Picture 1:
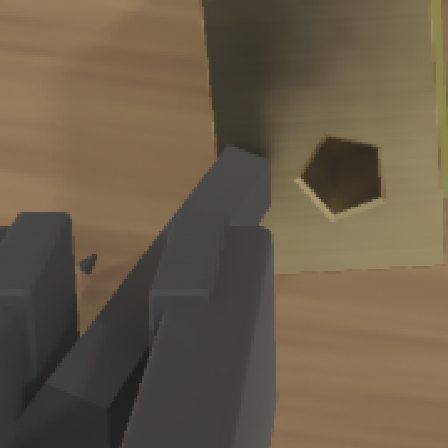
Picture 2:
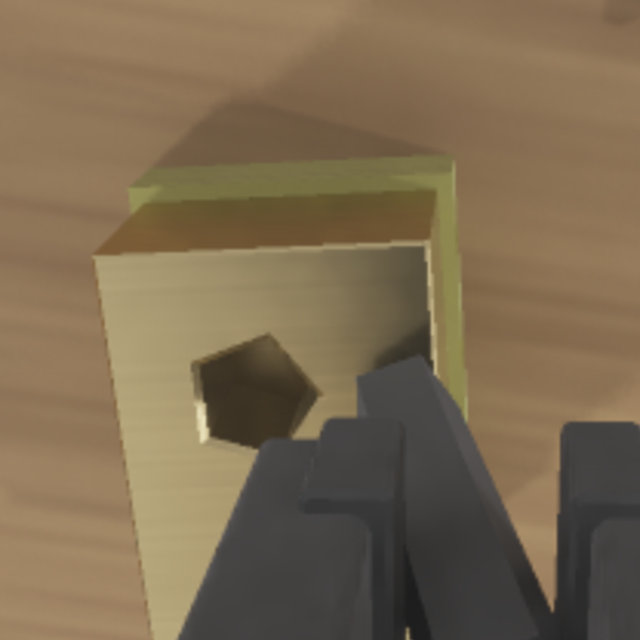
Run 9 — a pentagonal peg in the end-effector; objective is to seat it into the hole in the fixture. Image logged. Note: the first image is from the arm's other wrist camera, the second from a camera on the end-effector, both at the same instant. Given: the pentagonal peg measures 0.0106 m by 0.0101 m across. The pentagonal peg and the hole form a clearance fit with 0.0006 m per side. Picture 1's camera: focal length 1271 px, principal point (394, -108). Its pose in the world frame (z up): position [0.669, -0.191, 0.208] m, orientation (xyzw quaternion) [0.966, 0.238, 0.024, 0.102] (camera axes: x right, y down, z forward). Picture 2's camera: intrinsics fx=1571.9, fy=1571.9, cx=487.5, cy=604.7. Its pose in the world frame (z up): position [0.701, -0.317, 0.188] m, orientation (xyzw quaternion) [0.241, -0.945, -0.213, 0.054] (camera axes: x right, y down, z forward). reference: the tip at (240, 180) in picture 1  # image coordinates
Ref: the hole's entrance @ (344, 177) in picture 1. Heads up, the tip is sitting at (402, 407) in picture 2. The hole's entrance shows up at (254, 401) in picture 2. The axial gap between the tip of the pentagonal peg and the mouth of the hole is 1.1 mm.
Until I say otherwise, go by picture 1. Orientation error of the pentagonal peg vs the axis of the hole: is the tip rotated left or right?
Right
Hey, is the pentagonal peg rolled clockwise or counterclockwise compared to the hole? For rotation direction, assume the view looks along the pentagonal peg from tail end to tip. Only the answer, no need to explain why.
Clockwise
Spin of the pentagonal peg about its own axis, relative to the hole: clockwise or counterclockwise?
Clockwise
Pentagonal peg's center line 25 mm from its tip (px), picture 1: (183, 263)
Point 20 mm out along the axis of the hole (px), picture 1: (337, 244)
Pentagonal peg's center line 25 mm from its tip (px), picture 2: (437, 503)
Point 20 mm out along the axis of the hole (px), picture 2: (223, 472)
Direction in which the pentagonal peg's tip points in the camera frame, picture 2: [-0.16, -0.44, 0.88]
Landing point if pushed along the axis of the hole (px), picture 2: (403, 403)
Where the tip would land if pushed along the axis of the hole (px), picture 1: (241, 177)
